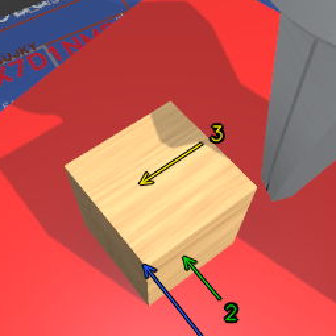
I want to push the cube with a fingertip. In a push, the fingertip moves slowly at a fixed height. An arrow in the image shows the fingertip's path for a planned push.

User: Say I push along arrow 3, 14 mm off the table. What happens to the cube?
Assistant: It slides, and turns counterclockwise by about 35° (seen from above).
